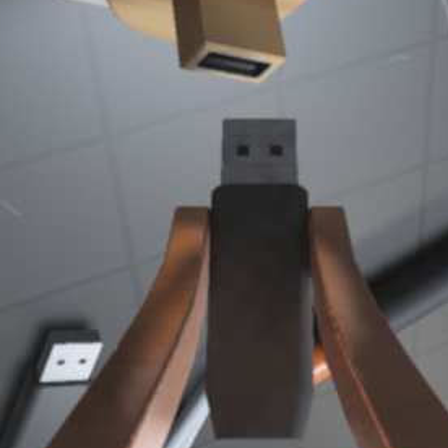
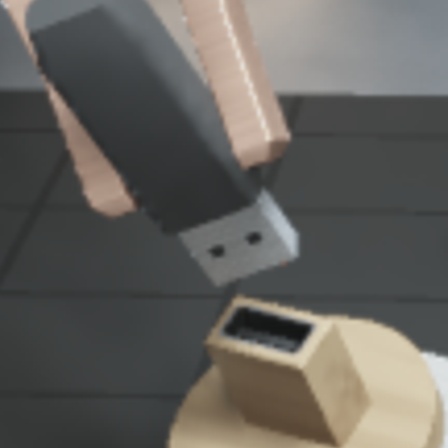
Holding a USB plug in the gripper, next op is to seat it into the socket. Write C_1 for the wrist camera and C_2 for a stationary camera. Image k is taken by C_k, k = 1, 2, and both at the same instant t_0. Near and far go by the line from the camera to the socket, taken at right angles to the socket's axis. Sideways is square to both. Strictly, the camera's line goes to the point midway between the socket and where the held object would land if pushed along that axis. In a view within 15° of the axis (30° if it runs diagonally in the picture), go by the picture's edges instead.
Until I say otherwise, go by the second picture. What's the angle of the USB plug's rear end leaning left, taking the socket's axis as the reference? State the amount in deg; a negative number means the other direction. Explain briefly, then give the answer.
Tip at [256, 261]
30 mm back along its center line: [142, 102]
If it were straight, that would be at [175, 93]
The difference has a component of 34.1 px left
At about 8.17 px/mm, that's 34.1 / 8.17 = 4.2 mm
Its rear end leans asin(4.2 / 30) = 8° that way, so its tip points right
Final answer: 8
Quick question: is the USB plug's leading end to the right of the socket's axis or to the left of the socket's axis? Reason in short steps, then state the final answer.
Tip at [256, 261], socket at [267, 329]
Gap along the axis ≈ 12.0 mm
Pushed straight in, it lands at [286, 322]
Its miss has a component of 19.7 px right
Scale that way ≈ 7.44 px/mm
Offset = 19.7 / 7.44 = 2.6 mm
Final answer: right
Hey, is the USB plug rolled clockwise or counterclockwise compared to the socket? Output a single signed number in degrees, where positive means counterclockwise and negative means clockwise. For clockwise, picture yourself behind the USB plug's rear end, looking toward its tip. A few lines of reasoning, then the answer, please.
Across its tip, its midline runs from [215, 275] to [297, 246]
Matched to the socket, that would run from [222, 256] to [291, 266]
So it's rolled about 33° counterclockwise
Final answer: 33
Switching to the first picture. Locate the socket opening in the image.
[234, 65]
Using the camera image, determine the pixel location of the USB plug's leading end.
[259, 124]
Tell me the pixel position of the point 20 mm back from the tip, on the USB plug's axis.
[259, 243]
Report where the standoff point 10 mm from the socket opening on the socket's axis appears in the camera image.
[242, 117]
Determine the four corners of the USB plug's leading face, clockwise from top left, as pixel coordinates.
[222, 117], [297, 117], [296, 130], [223, 130]
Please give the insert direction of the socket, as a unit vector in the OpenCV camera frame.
[-0.15, -0.83, 0.54]
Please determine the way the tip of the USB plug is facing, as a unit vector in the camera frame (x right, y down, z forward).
[0.00, -0.83, 0.56]
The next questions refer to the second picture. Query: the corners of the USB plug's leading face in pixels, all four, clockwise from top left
[215, 263], [297, 234], [297, 258], [215, 288]
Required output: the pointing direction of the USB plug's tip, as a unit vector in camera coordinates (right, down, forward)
[0.37, 0.52, 0.77]
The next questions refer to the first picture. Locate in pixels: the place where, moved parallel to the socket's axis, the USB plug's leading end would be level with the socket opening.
[249, 61]
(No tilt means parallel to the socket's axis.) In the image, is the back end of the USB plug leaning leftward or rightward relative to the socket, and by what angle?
Leftward, 9°
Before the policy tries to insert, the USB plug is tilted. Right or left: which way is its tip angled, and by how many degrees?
Right, 9 degrees
